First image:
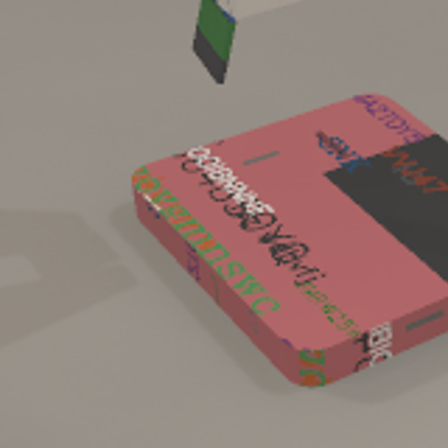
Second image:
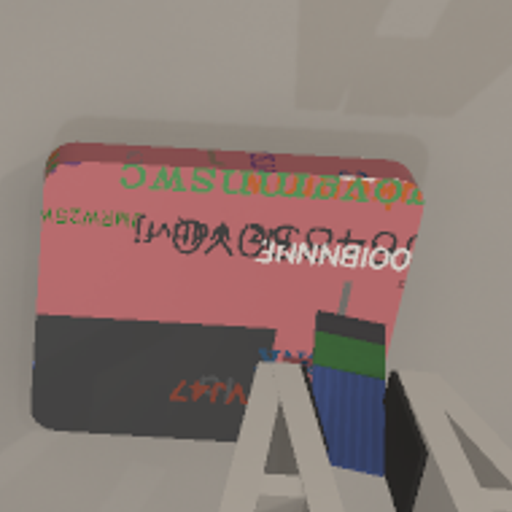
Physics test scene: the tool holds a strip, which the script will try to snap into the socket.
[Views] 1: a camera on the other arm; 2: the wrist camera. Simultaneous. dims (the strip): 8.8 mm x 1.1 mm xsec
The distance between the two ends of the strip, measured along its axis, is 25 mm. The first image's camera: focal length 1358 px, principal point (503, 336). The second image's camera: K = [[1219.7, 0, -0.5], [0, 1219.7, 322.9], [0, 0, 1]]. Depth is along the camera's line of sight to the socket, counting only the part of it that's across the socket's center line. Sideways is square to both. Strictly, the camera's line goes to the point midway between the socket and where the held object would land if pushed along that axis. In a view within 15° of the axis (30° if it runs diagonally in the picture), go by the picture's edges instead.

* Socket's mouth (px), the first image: (332, 143)
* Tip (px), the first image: (207, 65)
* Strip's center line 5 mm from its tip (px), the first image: (213, 36)
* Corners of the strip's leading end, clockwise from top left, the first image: (192, 48), (199, 48), (224, 83), (216, 83)
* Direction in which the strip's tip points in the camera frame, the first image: [-0.30, 0.72, 0.62]
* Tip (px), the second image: (350, 320)
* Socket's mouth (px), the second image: (313, 364)
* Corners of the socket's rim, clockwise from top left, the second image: (283, 357), (344, 361), (342, 370), (282, 366)
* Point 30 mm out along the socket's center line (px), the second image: (348, 490)
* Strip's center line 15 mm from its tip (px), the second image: (347, 403)
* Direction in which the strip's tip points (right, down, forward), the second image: [0.23, -0.67, 0.70]
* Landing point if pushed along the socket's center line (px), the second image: (323, 240)
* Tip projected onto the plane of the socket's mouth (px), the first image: (221, 191)

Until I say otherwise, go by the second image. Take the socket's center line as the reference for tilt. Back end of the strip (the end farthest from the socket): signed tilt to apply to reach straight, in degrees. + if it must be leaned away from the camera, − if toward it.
-7°

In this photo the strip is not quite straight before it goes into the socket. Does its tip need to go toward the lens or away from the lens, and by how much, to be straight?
Away from the lens, 7°

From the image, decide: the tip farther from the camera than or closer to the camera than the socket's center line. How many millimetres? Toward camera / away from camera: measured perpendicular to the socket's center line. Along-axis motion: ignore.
20.6 mm closer

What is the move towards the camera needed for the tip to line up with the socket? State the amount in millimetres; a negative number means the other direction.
-20.6

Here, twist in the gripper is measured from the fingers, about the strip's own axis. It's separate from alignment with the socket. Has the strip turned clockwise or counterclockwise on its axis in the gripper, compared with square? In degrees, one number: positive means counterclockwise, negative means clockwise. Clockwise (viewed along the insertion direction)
-3

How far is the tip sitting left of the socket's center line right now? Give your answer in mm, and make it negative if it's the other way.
-6.6

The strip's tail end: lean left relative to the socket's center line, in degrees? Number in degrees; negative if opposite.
13

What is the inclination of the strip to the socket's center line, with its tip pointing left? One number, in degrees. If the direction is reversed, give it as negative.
-13
